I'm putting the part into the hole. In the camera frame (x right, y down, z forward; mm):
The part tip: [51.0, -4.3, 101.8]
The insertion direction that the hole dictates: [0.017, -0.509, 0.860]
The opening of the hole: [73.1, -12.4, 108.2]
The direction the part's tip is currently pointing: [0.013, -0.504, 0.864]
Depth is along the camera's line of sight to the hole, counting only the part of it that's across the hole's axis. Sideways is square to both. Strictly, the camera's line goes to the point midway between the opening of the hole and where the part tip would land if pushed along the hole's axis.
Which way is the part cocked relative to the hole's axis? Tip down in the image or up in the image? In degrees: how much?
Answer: 0 deg
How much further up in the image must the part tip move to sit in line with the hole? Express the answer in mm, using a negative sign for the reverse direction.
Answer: 16.3
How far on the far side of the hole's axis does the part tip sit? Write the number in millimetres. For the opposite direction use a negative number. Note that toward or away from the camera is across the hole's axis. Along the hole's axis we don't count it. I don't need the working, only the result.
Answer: -15.2
